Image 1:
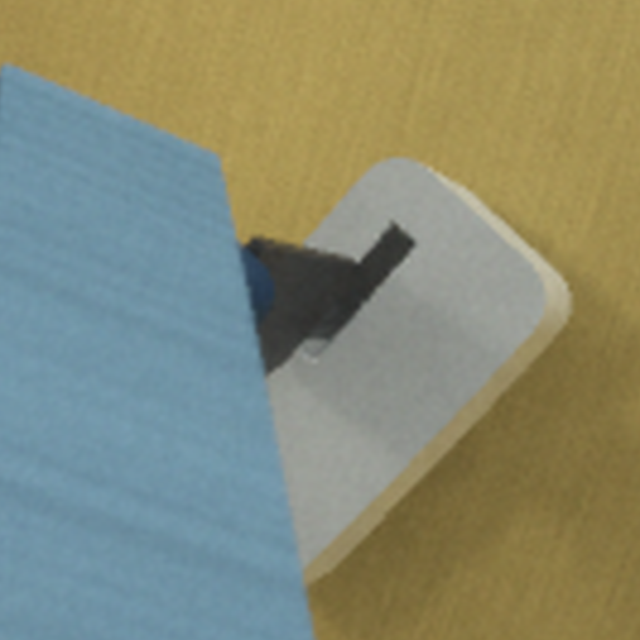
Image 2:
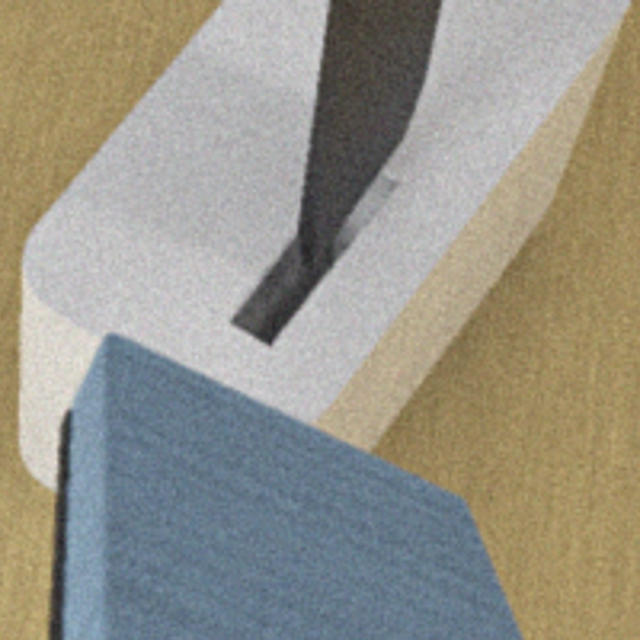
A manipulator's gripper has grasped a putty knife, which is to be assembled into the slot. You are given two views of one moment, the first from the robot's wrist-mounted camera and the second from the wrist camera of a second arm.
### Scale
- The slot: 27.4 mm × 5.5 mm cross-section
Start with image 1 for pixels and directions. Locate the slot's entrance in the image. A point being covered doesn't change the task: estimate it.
(352, 292)
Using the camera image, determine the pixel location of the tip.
(320, 317)
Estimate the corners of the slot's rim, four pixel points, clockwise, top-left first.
(393, 222), (416, 243), (310, 361), (288, 339)
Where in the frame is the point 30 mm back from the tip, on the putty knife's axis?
(270, 316)
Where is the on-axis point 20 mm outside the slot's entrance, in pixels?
(317, 288)
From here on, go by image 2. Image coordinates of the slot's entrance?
(315, 248)
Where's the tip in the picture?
(354, 201)
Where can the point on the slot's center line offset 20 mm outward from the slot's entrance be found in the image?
(343, 129)
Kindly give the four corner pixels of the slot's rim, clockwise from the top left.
(358, 155), (398, 179), (270, 344), (229, 320)
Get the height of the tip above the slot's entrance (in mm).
2.0 mm
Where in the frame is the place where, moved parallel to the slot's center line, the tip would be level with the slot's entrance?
(351, 212)
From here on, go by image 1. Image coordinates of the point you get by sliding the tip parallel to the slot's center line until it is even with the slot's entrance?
(323, 317)
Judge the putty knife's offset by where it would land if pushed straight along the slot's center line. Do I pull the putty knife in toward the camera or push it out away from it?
Pull it in toward the camera, 4.7 mm.
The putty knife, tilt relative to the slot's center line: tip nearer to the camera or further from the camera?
Further
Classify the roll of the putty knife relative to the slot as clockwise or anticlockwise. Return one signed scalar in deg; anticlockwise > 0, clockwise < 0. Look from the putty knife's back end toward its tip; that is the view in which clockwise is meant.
+2
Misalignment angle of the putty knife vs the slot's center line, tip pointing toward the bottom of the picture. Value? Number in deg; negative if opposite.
0
